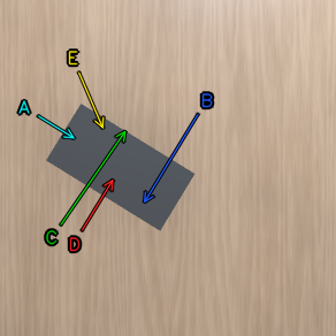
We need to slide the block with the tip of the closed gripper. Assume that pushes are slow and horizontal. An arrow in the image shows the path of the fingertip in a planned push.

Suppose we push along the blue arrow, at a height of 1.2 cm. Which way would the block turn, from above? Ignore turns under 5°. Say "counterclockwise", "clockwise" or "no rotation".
clockwise
